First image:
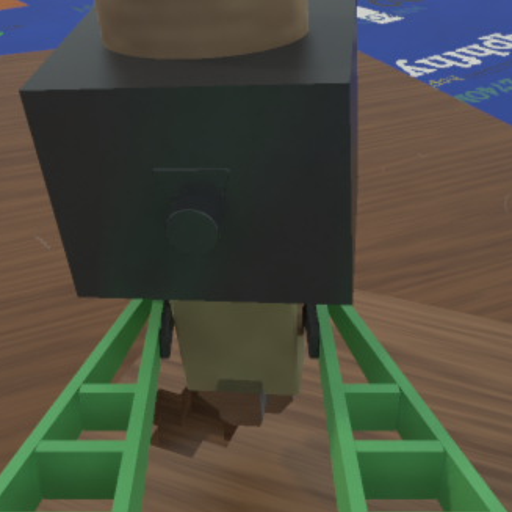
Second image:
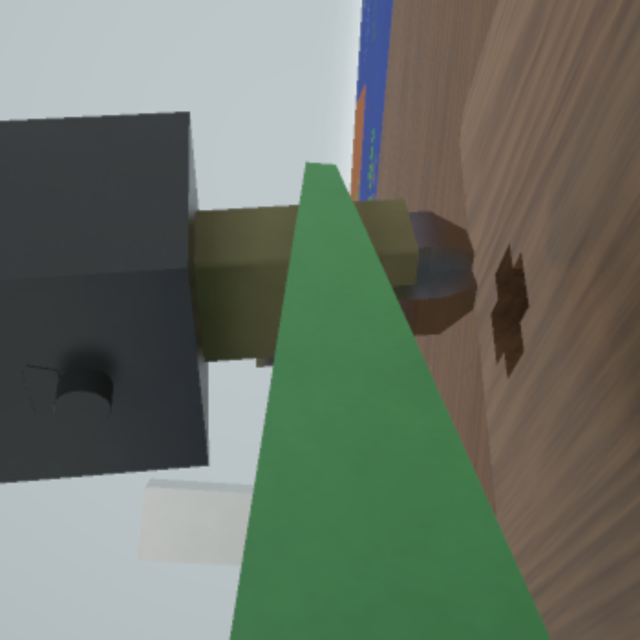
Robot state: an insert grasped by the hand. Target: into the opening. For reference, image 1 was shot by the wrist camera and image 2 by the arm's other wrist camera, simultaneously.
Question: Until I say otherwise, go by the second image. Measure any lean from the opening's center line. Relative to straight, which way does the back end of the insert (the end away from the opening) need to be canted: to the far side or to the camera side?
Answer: Far side

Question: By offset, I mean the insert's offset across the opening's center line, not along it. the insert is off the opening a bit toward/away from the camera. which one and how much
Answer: toward, 11.7 mm

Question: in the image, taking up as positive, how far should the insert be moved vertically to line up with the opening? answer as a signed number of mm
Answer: -5.4 mm

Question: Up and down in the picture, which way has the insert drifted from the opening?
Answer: Up

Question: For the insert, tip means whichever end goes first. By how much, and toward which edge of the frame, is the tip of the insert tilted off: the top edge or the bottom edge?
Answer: 8° toward the top edge

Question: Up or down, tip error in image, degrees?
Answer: Up 8°
